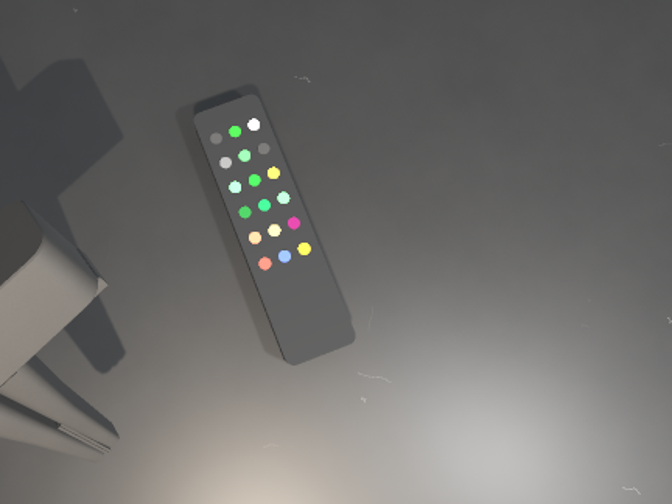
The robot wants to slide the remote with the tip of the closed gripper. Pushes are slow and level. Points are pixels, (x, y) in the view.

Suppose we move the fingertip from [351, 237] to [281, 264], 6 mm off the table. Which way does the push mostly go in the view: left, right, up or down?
left

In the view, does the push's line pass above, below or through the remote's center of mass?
Below it

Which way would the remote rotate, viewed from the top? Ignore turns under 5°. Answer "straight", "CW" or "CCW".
CW
